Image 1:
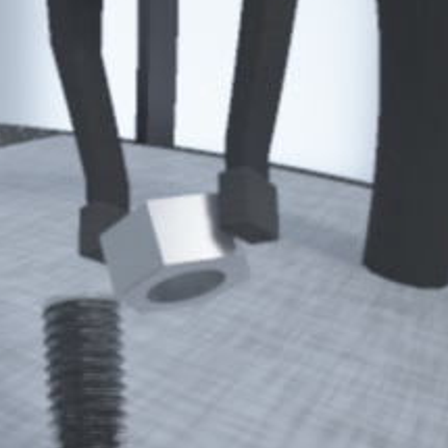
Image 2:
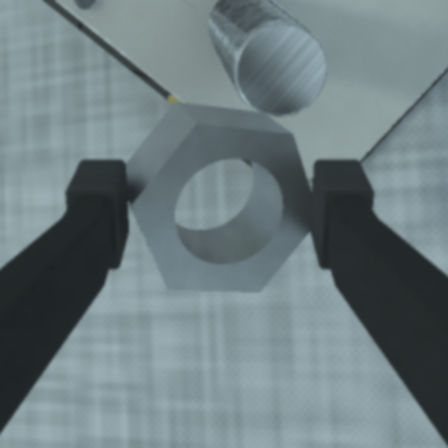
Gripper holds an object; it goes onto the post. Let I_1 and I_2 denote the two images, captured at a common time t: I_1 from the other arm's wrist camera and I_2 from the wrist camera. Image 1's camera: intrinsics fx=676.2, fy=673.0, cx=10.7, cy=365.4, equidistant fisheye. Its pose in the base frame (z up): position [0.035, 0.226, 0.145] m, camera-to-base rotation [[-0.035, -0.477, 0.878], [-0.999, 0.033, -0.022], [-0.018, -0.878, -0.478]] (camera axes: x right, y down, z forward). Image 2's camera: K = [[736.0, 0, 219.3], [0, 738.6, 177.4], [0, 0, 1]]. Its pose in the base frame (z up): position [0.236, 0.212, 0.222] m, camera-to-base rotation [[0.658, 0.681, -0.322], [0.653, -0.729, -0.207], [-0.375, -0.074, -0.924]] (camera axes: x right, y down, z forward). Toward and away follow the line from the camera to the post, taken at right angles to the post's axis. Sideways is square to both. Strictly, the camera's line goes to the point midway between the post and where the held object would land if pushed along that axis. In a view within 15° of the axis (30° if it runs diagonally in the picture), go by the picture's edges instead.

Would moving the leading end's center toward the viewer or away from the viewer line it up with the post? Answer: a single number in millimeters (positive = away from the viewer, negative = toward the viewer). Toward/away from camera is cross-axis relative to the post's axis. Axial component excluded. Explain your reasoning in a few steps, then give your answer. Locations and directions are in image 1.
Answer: Image 1: leading end at (186, 287), post at (81, 302)
Image 2: leading end at (205, 182), post at (281, 71)
Let g be the gap along the axis, d the offset away from image 1's camera, and s the offset to the right in image 1
s ≈ 25.8 mm
In image 1 it looks 2.4 mm out along the axis: 0.97 g - 0.25 d + 0.02 s = 2.4
In image 2 it looks 7.4 mm out along the axis: 0.29 g + 0.95 d - 0.05 s = 7.4
Solving: g = 4.0 mm, d = 7.9 mm
Answer: -7.9
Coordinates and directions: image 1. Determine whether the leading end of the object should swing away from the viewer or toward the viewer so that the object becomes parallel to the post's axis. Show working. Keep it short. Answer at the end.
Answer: Leading end at (186, 287)
10 mm back along its center line: (175, 251)
If it were straight, that would be at (182, 249)
The difference has a component of 1.0 px away from the viewer
At about 1.26 px/mm, that's 1.0 / 1.26 = 0.8 mm
Its tail end leans asin(0.8 / 10) = 5° that way, so its leading end points toward the viewer
Answer: away
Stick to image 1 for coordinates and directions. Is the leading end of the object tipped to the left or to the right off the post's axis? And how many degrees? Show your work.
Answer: Leading end at (186, 287)
10 mm back along its center line: (175, 251)
If it were straight, that would be at (182, 249)
The difference has a component of 6.2 px to the left
At about 3.91 px/mm, that's 6.2 / 3.91 = 1.6 mm
Its tail end leans asin(1.6 / 10) = 9° that way, so its leading end points to the right
Answer: 9° right
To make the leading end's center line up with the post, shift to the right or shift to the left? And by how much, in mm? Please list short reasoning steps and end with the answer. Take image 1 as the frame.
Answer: Leading end at (186, 287), post at (81, 302)
Gap along the axis ≈ 4.0 mm
Pushed straight on, it lands at (187, 302)
Its miss has a component of 106.1 px to the right
Scale that way ≈ 4.11 px/mm
Offset = 106.1 / 4.11 = 25.8 mm
Answer: 25.8 mm left
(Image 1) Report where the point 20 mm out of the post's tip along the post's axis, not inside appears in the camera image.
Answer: (76, 224)
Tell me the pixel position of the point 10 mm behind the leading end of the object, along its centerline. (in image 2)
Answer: (219, 199)
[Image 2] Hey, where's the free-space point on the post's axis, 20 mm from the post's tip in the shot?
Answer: (302, 97)
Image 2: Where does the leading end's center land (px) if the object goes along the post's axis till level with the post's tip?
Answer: (203, 175)
